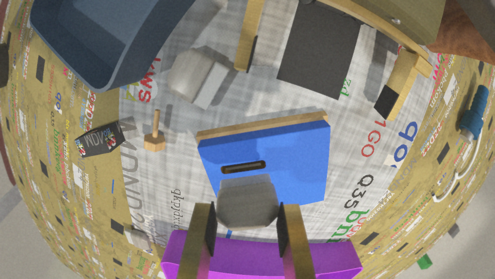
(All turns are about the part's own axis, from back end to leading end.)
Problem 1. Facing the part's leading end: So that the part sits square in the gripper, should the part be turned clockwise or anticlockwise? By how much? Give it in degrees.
Anticlockwise, 8°
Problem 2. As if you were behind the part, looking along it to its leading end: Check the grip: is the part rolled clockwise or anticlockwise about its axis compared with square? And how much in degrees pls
Anticlockwise, 8°
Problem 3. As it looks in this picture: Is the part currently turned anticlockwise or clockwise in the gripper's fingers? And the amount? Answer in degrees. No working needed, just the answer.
Anticlockwise, 8°
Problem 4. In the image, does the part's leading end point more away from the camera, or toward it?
Away
